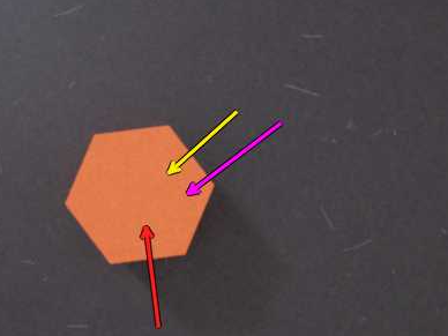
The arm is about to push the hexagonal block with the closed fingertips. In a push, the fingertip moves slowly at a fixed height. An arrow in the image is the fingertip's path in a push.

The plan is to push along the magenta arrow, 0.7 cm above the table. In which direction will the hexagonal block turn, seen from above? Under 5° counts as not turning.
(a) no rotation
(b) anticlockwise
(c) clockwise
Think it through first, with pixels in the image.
The push goes from [280, 123] to [188, 193].
In the image, it goes mostly left.
The center of mass is at [141, 195].
The push's line passes below the center of mass.
Pushing left, below the center of mass, turns it clockwise.
Answer: c
